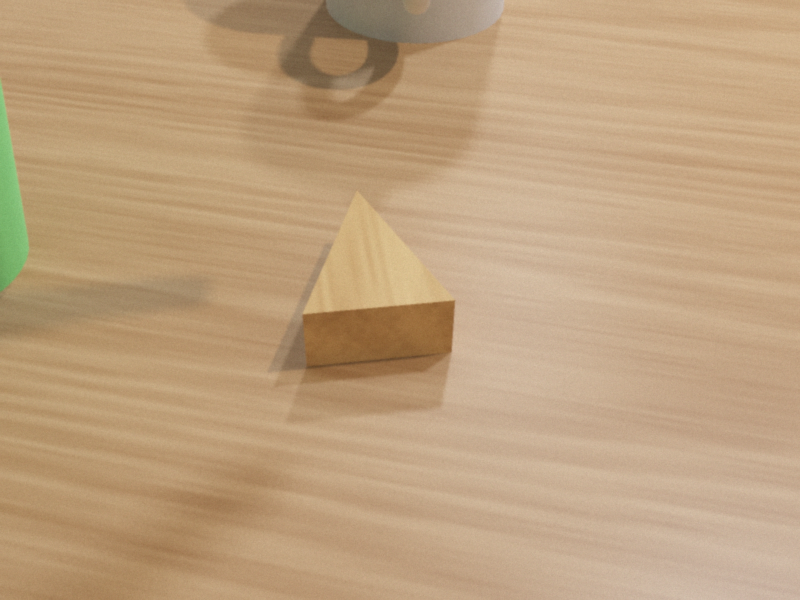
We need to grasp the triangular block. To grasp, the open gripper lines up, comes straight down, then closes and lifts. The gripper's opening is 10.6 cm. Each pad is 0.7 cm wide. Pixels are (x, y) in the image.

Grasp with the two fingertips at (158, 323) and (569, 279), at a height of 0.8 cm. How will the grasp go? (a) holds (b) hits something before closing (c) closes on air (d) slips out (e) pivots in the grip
a
